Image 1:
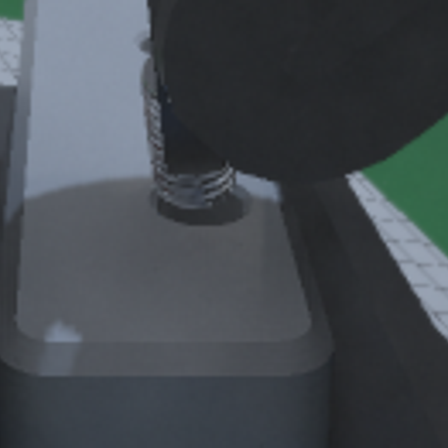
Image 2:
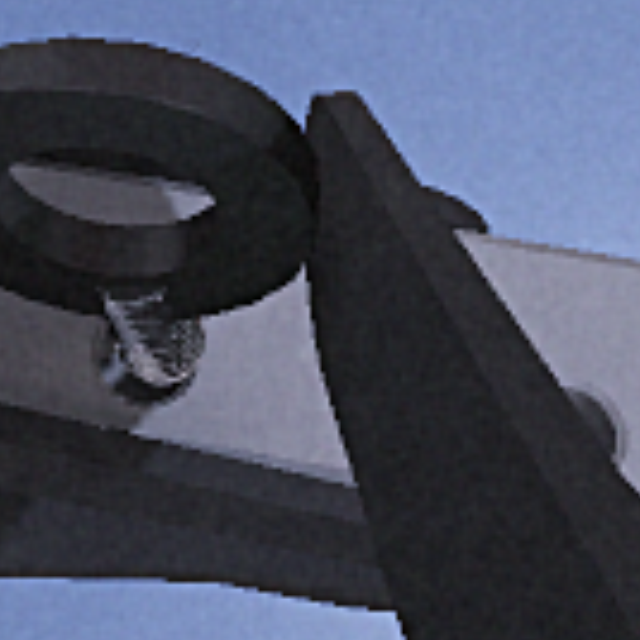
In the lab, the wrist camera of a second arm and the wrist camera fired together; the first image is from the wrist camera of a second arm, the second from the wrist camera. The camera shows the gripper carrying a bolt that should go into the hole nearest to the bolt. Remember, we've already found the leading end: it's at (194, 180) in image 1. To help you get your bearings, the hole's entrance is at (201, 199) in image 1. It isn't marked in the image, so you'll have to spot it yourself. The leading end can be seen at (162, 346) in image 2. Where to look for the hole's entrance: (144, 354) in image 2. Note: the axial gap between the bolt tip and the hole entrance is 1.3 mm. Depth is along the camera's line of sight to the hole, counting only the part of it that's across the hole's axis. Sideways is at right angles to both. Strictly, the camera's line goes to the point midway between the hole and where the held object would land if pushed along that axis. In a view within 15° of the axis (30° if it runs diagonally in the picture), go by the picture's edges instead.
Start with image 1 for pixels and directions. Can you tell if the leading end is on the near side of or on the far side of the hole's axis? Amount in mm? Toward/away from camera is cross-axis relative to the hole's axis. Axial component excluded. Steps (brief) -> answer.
Image 1: leading end at (194, 180), hole at (201, 199)
Image 2: leading end at (162, 346), hole at (144, 354)
Let g be the gap along the axis, d the offset away from image 1's camera, and s the offset to the right in image 1
s ≈ -0.6 mm
In image 1 it looks 1.8 mm out along the axis: 0.88 g + 0.48 d = 1.8
In image 2 it looks 1.3 mm across the axis (right is positive): 0.99 d + 0.11 s = 1.3
Solving: g = 1.3 mm, d = 1.4 mm
Final answer: Far side, 1.4 mm

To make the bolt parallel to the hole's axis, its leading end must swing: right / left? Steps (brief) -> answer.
Leading end at (194, 180)
10 mm back along its center line: (187, 101)
If it were straight, that would be at (196, 82)
The difference has a component of 8.7 px left
At about 11.07 px/mm, that's 8.7 / 11.07 = 0.8 mm
Its back end leans asin(0.8 / 10) = 5° that way, so its leading end points right
Final answer: Left

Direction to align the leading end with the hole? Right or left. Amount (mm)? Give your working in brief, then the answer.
Leading end at (194, 180), hole at (201, 199)
Gap along the axis ≈ 1.3 mm
Pushed straight in, it lands at (194, 192)
Its miss has a component of 6.9 px left
Scale that way ≈ 10.75 px/mm
Offset = 6.9 / 10.75 = 0.6 mm
Final answer: Right, 0.6 mm

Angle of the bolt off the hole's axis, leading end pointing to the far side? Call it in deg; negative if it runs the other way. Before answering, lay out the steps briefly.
If it were straight, the bolt would be seen about 62° from end-on
It's seen about 44° from end-on
Its back end leans 62 - 44 = 18° to the near side, so its leading end points to the far side
Final answer: 18

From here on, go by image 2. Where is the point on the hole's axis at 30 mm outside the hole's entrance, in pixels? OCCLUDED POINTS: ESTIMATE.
(191, 209)

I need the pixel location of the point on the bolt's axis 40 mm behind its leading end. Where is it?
(72, 75)

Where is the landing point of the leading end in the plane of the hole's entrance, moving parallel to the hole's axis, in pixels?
(161, 352)

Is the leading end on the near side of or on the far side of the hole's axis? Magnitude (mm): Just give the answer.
Far side, 0.8 mm
